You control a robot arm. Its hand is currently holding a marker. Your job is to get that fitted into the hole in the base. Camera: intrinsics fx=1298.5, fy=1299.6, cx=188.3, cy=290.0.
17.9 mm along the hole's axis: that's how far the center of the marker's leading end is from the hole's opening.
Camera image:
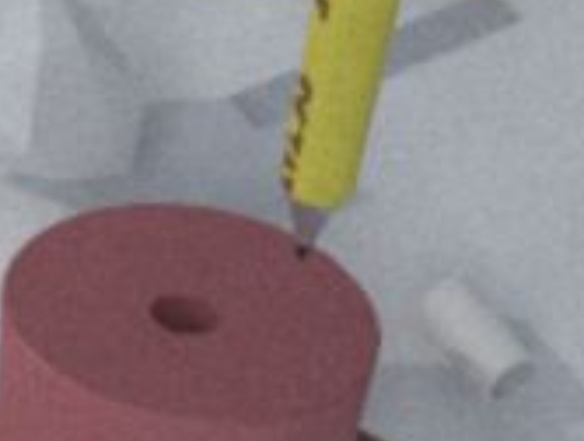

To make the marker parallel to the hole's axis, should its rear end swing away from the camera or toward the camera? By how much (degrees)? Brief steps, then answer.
If it were straight, the marker would be seen about 59° from end-on
It's seen about 48° from end-on
Its rear end leans 59 - 48 = 11° toward the camera, so its leading end points away from the camera
=> Away, 11 degrees
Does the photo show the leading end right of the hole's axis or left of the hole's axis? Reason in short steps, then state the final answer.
Leading end at [300, 257], hole at [185, 313]
Gap along the axis ≈ 17.9 mm
Pushed straight in, it lands at [283, 337]
Its miss has a component of 101.1 px right
Scale that way ≈ 5.33 px/mm
Offset = 101.1 / 5.33 = 19.0 mm
=> Right
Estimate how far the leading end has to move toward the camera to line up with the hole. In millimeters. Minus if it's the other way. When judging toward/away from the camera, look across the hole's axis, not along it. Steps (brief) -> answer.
Leading end at [300, 257], hole at [185, 313]
Gap along the axis ≈ 17.9 mm
Pushed straight in, it lands at [283, 337]
Its miss has a component of 4.8 px toward the camera
Scale that way ≈ 3.06 px/mm
Offset = 4.8 / 3.06 = 1.6 mm
=> -1.6
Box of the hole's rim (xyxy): [150, 293, 219, 334]
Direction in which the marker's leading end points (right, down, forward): [-0.10, 0.71, 0.69]
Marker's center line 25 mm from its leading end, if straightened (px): [327, 133]
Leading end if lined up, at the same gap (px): [198, 233]
